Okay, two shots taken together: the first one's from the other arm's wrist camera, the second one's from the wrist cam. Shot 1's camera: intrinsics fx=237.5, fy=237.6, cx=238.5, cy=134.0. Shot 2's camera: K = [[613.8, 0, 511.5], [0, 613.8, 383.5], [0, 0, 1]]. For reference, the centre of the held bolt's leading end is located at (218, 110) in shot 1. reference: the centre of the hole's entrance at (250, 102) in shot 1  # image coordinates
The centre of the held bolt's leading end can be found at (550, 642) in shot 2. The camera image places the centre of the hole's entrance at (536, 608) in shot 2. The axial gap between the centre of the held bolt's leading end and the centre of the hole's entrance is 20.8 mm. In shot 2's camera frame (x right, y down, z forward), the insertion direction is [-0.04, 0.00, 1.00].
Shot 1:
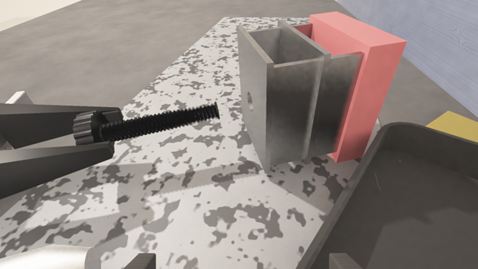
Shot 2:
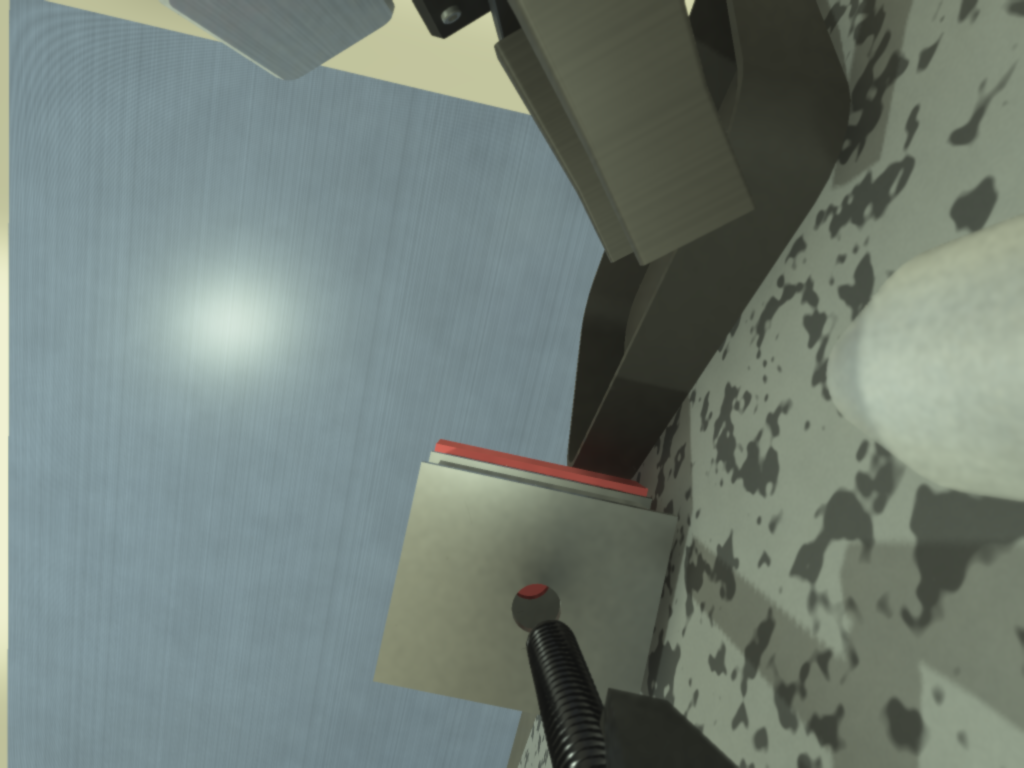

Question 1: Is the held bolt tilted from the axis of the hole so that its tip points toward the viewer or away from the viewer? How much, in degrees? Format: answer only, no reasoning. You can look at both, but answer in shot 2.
1° toward
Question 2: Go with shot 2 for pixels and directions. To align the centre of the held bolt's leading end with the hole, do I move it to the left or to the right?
left
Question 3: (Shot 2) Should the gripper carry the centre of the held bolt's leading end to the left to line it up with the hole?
yes
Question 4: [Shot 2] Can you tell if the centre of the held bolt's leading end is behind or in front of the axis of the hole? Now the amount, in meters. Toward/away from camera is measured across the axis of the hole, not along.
0.001 m behind
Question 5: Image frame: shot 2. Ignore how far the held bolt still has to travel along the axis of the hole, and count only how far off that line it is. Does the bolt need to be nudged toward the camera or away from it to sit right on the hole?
Toward it
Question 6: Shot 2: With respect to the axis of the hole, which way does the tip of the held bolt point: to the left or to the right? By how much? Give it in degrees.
2° left
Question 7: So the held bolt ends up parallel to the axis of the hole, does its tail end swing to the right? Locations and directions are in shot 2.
no
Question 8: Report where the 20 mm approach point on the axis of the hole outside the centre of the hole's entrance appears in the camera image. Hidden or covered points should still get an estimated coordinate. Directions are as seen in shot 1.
(219, 107)
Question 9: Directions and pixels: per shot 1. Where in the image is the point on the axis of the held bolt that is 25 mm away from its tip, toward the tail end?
(178, 118)
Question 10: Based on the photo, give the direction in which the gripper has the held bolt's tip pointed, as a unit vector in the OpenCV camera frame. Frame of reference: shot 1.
[0.97, -0.22, 0.11]
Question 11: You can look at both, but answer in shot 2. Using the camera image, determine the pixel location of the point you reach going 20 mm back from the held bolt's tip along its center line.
(563, 684)
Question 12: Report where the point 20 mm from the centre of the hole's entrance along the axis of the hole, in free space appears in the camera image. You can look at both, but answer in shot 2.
(542, 639)
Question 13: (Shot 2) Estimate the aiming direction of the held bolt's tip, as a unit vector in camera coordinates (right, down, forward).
[-0.07, 0.00, 1.00]
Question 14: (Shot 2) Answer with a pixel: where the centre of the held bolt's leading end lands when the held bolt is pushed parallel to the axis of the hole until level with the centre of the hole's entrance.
(543, 610)
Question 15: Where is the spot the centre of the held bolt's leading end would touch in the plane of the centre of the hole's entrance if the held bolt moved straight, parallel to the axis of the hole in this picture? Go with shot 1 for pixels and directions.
(250, 104)
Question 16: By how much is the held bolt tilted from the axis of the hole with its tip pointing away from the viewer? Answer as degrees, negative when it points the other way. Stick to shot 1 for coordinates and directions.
-1
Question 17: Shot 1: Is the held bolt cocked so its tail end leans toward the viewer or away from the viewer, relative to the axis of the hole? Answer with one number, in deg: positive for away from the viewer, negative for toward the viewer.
1
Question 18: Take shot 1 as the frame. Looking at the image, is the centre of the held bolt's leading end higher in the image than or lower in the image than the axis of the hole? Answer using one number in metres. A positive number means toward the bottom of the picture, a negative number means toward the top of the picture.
0.001
